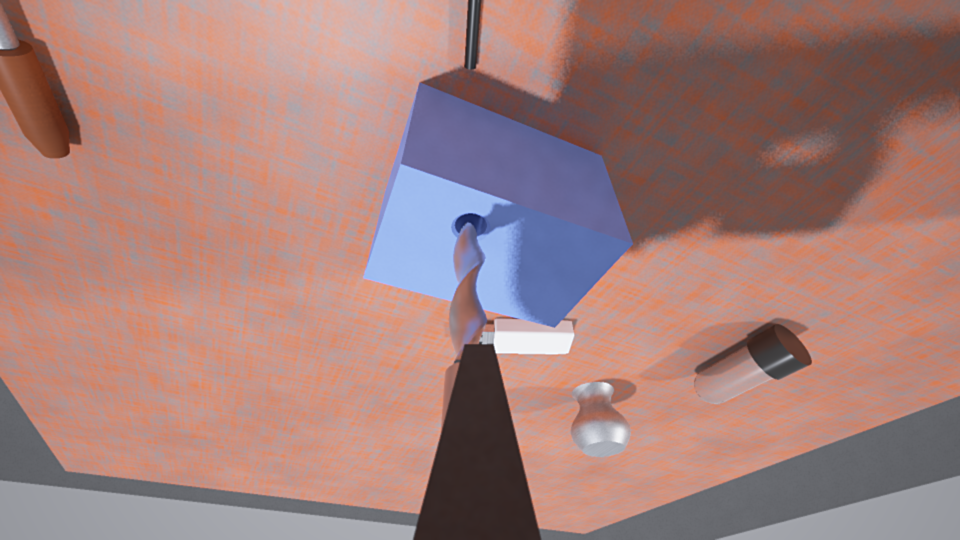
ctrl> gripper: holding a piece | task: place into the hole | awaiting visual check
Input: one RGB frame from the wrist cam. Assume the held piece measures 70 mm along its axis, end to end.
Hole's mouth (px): (470, 227)
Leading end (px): (470, 235)
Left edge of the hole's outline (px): (454, 227)
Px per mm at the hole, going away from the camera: 3.1
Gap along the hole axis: 2.4 mm
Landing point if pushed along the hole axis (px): (470, 228)
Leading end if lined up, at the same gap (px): (470, 234)
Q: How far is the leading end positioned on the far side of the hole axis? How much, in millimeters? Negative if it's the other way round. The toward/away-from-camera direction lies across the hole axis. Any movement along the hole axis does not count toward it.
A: 0.2
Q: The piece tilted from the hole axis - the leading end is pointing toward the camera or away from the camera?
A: Away
